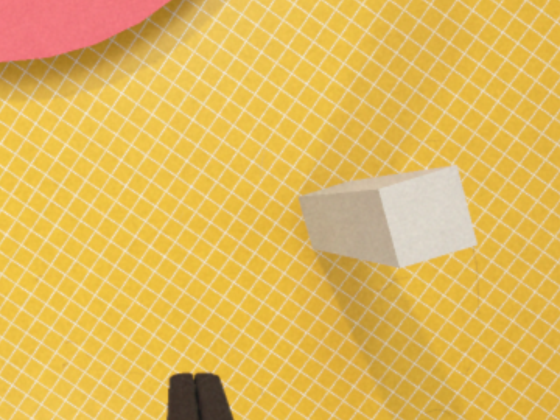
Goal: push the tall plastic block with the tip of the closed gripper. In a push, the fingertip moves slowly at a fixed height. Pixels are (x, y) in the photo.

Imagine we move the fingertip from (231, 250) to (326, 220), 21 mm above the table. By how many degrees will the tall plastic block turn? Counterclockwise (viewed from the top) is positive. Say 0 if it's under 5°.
0
